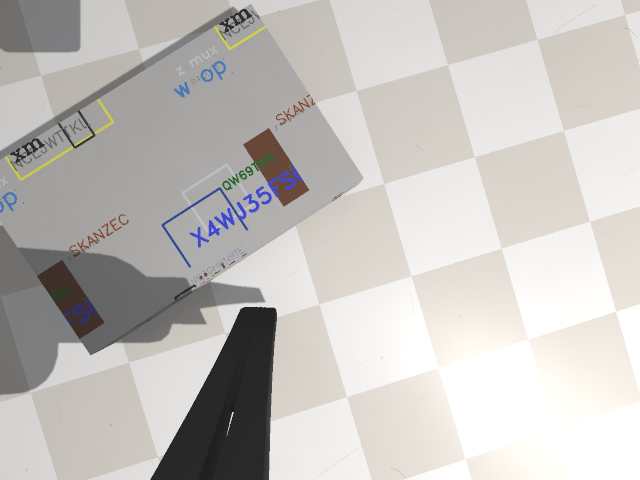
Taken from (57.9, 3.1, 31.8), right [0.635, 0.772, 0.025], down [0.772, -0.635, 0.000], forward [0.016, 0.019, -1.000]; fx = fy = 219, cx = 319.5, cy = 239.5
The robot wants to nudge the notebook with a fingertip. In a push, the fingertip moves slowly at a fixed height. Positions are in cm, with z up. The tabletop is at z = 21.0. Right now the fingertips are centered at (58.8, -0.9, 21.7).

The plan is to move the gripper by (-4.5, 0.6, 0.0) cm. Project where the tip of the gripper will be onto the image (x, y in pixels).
(206, 226)

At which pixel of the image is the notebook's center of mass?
(180, 181)

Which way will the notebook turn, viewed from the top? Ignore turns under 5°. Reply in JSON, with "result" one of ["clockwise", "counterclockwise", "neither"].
{"result": "neither"}

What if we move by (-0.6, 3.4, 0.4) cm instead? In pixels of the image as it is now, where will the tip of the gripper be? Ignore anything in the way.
(309, 253)

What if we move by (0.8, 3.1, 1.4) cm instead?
(323, 286)

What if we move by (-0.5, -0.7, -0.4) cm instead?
(244, 309)
